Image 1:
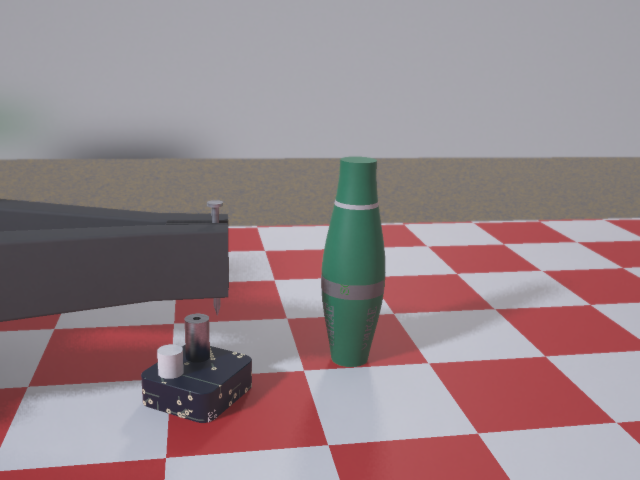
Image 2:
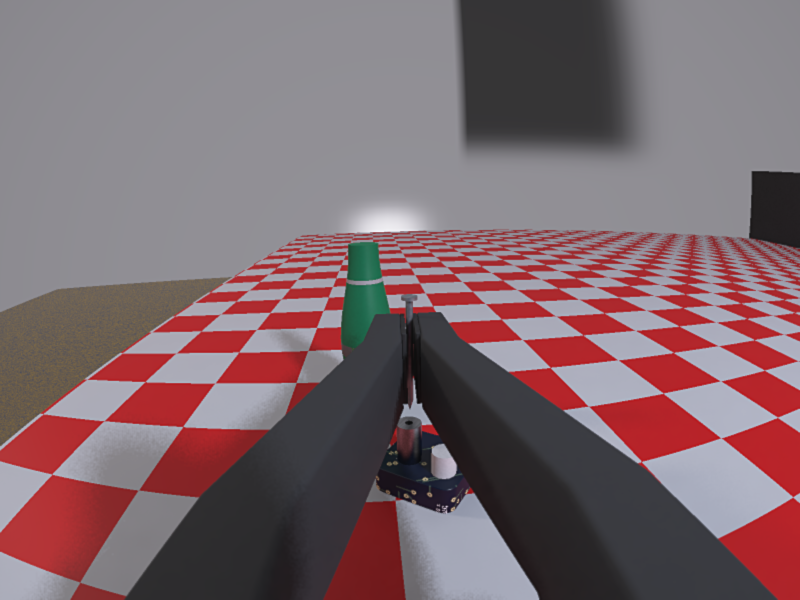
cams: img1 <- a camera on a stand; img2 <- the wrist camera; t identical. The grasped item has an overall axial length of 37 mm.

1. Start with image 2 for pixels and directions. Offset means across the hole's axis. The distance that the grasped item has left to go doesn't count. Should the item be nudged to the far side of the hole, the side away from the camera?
No
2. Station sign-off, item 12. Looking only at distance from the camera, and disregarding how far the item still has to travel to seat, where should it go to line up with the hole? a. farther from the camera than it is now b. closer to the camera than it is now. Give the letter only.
b
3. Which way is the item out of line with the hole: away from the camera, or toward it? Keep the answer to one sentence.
It is out of line away from the camera.
